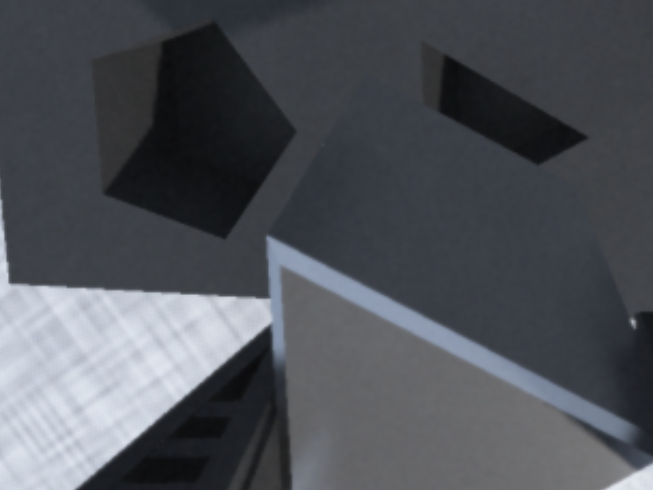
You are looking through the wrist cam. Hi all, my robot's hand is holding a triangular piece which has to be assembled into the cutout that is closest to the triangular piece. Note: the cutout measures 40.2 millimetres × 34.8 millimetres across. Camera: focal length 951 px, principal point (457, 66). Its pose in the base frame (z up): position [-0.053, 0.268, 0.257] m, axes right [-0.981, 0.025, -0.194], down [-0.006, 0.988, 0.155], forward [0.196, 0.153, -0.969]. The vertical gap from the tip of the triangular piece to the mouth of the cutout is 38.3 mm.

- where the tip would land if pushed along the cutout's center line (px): (478, 135)
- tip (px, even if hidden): (439, 186)
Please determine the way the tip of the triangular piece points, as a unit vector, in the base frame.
[0.19, 0.00, -0.98]
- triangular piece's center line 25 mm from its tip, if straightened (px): (402, 234)
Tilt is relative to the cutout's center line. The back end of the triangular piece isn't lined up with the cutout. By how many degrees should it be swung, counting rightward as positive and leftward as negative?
-11°
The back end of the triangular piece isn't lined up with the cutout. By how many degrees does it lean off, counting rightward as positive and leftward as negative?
+11°
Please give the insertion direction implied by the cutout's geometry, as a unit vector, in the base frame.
[0.00, 0.00, -1.00]
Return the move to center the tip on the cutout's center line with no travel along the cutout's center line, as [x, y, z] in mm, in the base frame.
[0.1, 0.0, 0.0]
